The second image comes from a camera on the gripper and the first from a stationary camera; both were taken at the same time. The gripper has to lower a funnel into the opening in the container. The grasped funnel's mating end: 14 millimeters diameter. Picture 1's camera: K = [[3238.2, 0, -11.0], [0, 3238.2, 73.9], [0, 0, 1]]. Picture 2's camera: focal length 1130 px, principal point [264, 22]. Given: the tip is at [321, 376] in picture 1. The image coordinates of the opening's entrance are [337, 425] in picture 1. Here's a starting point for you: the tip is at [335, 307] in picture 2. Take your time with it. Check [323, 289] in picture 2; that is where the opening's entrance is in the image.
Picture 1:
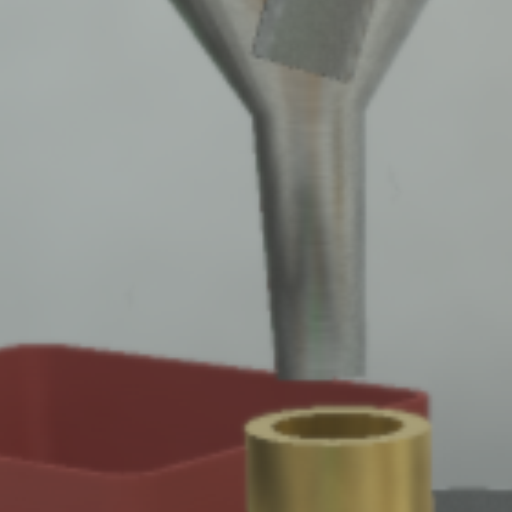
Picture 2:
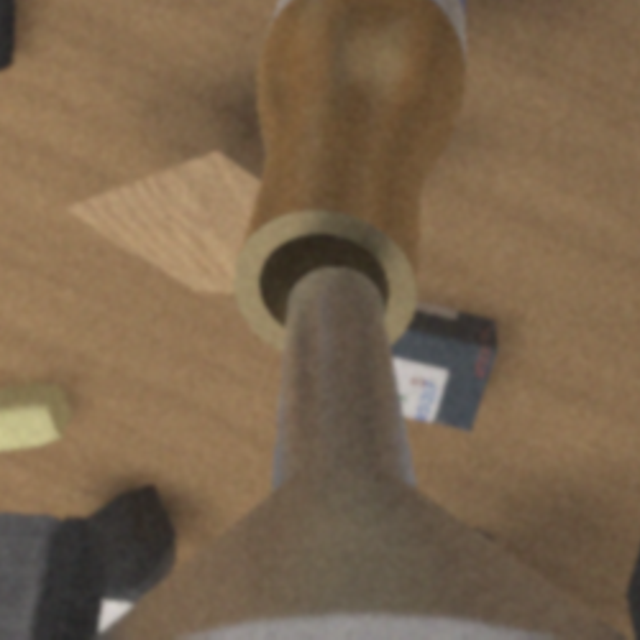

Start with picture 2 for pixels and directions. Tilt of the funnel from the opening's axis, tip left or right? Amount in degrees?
left, 7°

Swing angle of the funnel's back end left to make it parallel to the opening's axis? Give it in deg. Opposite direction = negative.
+7
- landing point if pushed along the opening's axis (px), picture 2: [339, 278]
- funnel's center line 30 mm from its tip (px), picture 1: [309, 132]
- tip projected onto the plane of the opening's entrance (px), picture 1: [322, 423]
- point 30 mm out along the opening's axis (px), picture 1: [331, 182]

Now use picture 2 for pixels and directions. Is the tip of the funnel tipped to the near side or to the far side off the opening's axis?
far side

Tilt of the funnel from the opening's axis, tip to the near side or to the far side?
far side
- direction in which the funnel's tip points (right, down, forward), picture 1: [0.05, 1.00, -0.03]
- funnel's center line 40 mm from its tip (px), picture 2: [348, 590]
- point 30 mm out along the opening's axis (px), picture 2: [292, 469]

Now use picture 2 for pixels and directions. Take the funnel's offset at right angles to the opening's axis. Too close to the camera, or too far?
Too close.

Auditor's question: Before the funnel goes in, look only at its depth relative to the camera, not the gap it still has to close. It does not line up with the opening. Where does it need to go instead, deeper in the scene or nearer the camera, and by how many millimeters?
Deeper in the scene, 2 mm

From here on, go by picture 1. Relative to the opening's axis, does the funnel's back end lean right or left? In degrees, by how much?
left, 1°
